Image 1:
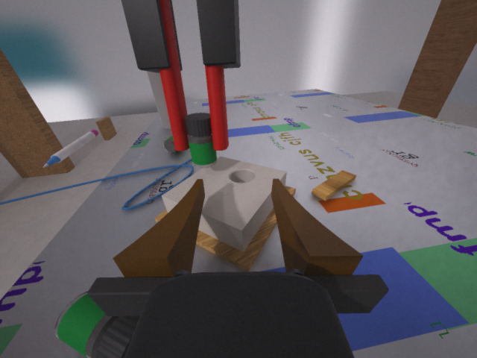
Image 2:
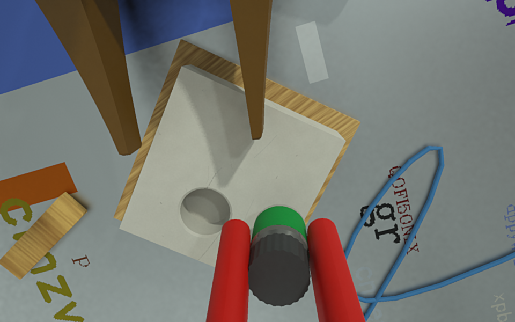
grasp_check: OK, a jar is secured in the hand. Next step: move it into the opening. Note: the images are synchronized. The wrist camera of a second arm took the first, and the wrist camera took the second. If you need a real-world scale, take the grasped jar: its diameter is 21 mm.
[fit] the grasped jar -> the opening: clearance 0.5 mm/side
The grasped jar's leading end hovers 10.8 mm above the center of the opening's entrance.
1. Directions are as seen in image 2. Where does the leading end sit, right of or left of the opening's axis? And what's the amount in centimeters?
3.21 cm right

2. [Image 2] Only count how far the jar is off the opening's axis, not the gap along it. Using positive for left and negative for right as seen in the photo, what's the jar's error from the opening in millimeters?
-32.1 mm

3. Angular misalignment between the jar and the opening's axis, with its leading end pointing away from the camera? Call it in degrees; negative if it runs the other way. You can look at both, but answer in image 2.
1

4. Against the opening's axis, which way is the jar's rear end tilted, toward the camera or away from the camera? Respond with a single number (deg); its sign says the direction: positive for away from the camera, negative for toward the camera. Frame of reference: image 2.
-1

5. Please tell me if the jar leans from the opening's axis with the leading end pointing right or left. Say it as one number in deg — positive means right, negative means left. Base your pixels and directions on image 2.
3

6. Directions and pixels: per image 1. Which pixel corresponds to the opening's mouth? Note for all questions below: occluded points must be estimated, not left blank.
[242, 175]

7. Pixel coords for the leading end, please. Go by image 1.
[205, 163]

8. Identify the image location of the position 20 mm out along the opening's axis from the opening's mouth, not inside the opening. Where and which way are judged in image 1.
[241, 154]

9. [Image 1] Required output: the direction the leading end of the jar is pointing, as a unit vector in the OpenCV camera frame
[0.01, 0.81, 0.58]

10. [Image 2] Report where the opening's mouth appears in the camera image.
[204, 213]

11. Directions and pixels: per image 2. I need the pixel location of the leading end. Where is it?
[279, 226]

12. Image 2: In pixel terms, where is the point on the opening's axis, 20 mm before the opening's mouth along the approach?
[197, 233]

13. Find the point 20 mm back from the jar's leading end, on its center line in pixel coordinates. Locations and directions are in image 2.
[279, 249]

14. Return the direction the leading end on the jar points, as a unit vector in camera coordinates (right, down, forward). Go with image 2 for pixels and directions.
[0.06, -0.26, 0.96]

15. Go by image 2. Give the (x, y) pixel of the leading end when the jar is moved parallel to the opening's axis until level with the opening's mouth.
[278, 215]

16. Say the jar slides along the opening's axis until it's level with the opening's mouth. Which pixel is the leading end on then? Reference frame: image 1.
[207, 174]
